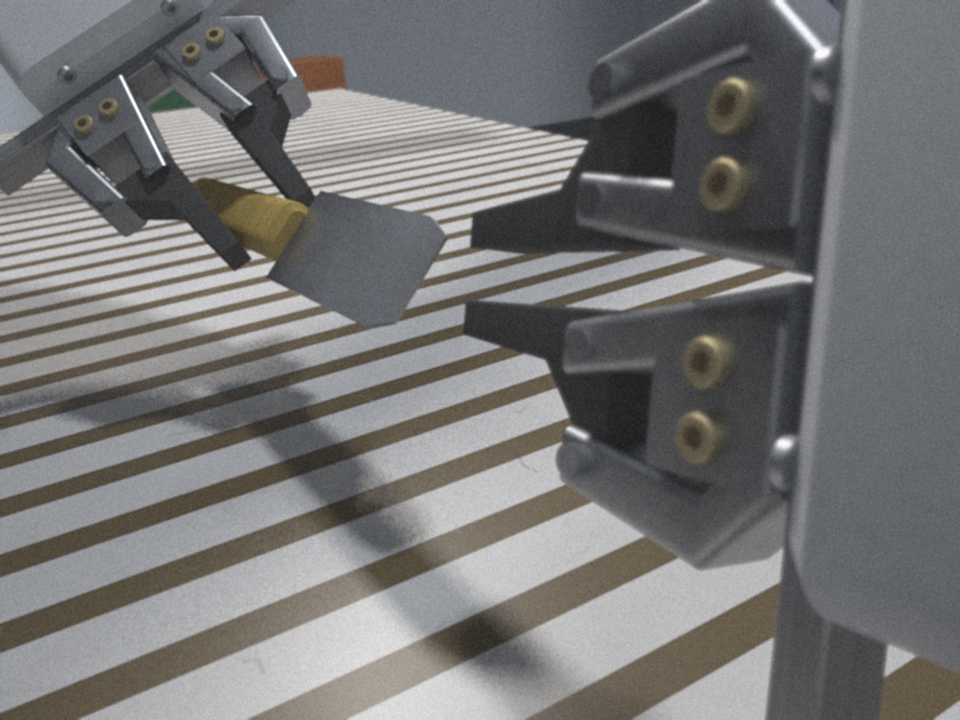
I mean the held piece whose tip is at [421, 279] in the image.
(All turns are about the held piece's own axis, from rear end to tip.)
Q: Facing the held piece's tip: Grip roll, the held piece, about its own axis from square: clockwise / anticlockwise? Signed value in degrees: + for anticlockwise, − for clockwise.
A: 18

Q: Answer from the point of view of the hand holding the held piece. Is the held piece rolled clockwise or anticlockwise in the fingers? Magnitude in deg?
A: Clockwise, 18 degrees
